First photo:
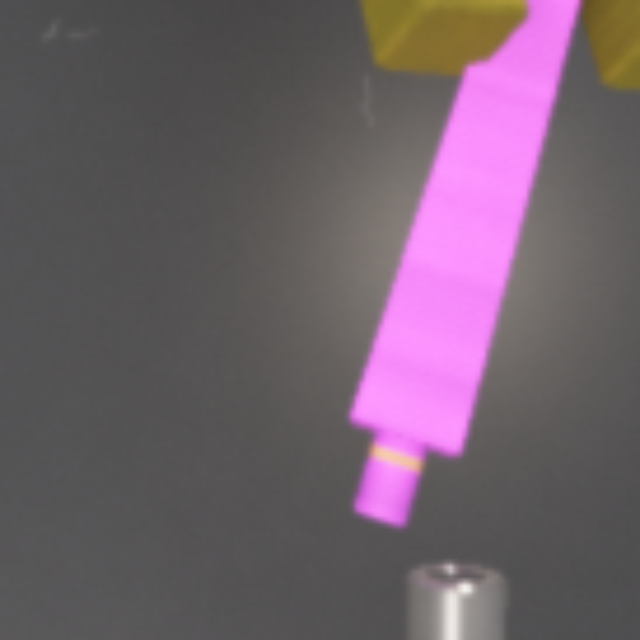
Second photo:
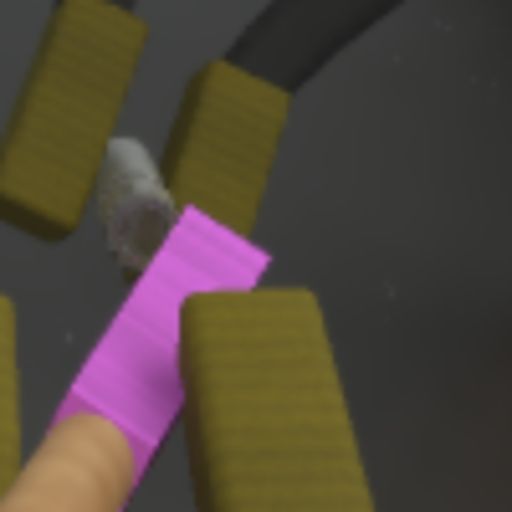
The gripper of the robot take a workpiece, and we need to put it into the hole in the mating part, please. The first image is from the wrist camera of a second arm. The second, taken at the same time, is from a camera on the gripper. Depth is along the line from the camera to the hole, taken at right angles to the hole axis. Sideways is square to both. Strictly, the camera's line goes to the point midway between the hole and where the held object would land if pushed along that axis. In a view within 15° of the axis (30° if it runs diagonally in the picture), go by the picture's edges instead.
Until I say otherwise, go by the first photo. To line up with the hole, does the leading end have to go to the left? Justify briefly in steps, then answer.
Leading end at (378, 518), hole at (456, 574)
Gap along the axis ≈ 4.1 mm
Pushed straight in, it lands at (377, 579)
Its miss has a component of 78.7 px to the left
Scale that way ≈ 14.33 px/mm
Offset = 78.7 / 14.33 = 5.5 mm
Final answer: no

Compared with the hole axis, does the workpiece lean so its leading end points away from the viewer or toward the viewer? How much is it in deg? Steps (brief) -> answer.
If it were straight, the workpiece would be seen about 80° from end-on
It's seen about 90° from end-on
Its rear end leans 90 - 80 = 10° away from the viewer, so its leading end points toward the viewer
Final answer: toward, 10°

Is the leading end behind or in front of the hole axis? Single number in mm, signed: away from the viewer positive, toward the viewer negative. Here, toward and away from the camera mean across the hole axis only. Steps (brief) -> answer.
The first photo: leading end at (378, 518), hole at (456, 574)
The second photo: leading end at (219, 254), hole at (145, 234)
Let g be the gap along the axis, d the offset away from the first photo's camera, and s the offset to the right in the first photo
s ≈ -5.5 mm
In the first photo it looks 3.5 mm out along the axis: 0.98 g + 0.2 d = 3.5
In the second photo it looks 5.3 mm across the axis (right is positive): -0.79 d - 0.61 s = 5.3
Solving: g = 4.1 mm, d = -2.5 mm
Final answer: -2.5
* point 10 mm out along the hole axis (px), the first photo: (457, 427)
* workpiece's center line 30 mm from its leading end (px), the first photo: (498, 115)
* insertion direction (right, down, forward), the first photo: [-0.02, 0.99, -0.16]
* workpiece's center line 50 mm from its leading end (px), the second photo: (69, 493)
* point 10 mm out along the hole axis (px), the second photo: (158, 267)
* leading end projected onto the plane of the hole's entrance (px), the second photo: (212, 240)

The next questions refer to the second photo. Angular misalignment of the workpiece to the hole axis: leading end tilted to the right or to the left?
right
